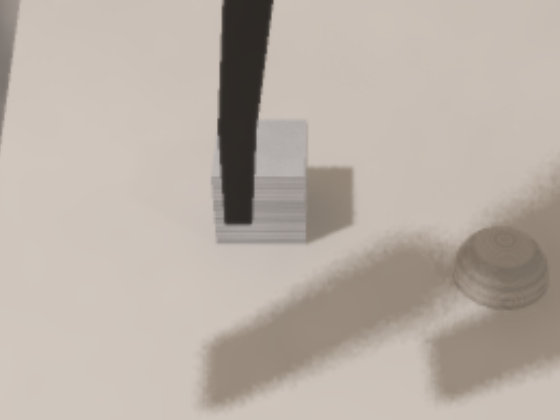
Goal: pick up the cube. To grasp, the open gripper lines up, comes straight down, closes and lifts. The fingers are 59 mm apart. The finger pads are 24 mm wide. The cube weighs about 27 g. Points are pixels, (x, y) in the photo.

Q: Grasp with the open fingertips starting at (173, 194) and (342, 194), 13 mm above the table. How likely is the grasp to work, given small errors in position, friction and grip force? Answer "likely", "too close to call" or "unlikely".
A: likely
